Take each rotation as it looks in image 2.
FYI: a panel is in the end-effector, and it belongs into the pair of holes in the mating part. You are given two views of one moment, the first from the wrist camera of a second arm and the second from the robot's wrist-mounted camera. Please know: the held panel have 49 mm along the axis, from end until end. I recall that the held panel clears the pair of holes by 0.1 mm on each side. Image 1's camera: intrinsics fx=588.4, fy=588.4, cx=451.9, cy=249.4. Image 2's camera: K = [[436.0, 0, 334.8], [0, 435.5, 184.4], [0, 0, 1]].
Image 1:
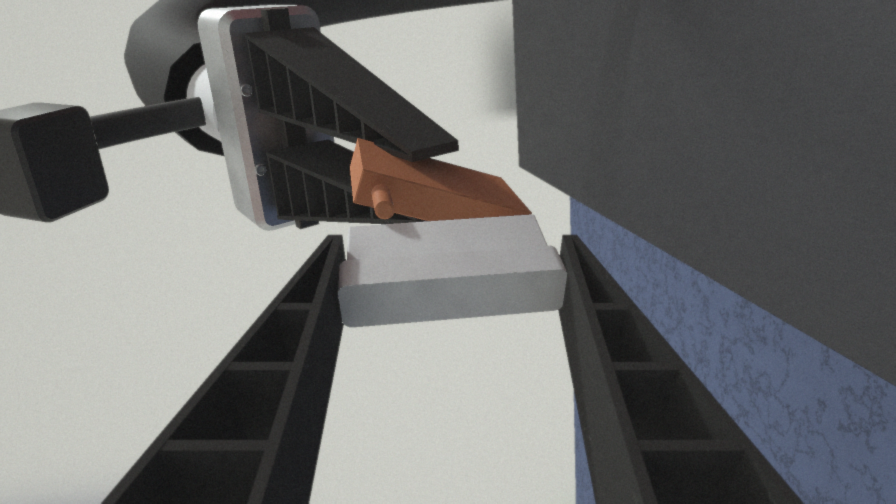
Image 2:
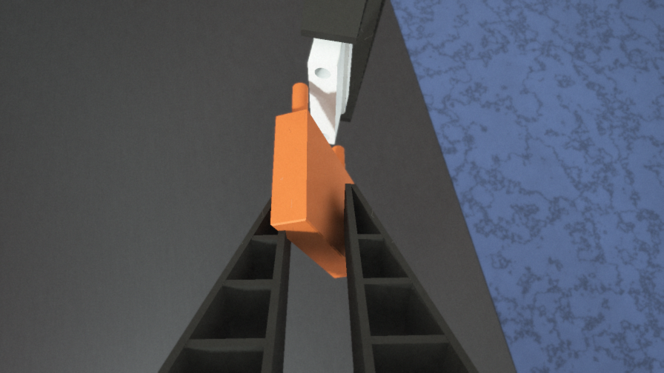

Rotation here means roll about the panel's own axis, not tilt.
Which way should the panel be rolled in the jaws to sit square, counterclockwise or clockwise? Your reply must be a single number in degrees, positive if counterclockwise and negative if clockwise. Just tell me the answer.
-21
